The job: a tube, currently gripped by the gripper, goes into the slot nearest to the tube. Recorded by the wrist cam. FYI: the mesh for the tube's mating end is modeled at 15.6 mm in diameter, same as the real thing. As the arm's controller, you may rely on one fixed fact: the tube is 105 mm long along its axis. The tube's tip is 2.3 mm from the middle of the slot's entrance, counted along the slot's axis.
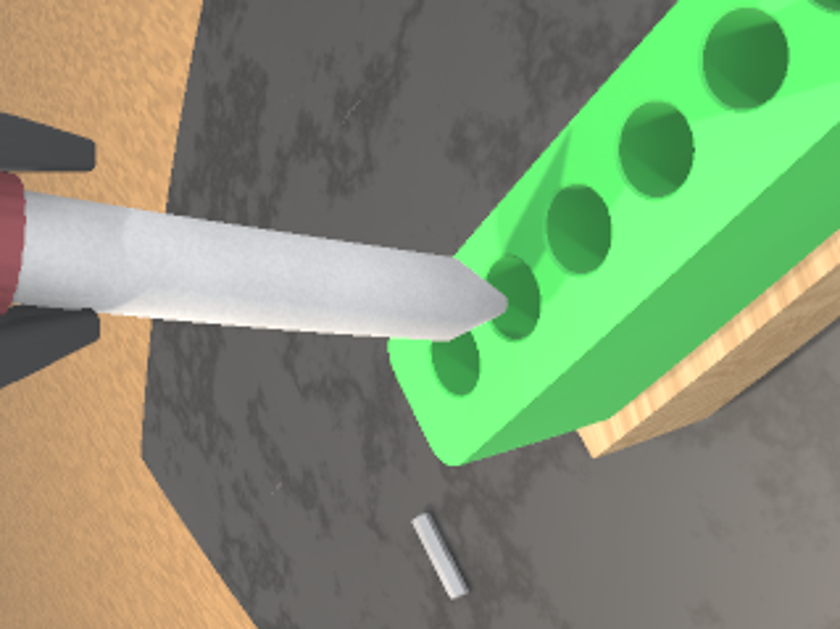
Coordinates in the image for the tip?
[500, 304]
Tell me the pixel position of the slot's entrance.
[509, 298]
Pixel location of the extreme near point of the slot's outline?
[538, 293]
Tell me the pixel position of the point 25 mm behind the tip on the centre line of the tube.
[398, 294]
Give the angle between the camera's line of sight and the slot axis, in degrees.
47.7
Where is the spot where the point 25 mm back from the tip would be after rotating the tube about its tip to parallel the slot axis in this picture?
[397, 320]
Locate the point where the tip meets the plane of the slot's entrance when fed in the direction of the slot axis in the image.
[509, 302]
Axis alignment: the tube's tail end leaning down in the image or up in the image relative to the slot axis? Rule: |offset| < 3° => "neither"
up
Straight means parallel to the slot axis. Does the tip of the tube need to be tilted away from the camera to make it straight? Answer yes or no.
no
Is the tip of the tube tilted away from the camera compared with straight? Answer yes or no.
yes
